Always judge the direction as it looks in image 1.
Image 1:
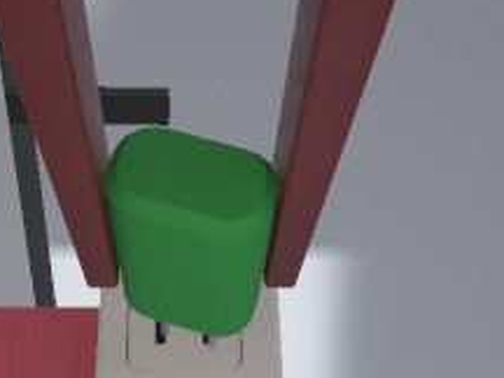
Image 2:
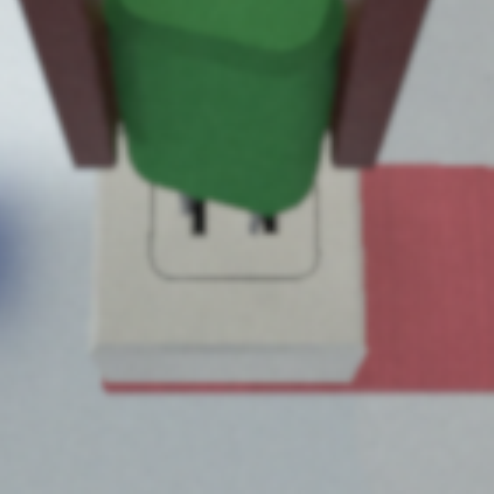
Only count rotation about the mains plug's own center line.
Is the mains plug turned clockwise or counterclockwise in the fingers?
clockwise
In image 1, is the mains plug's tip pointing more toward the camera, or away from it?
away
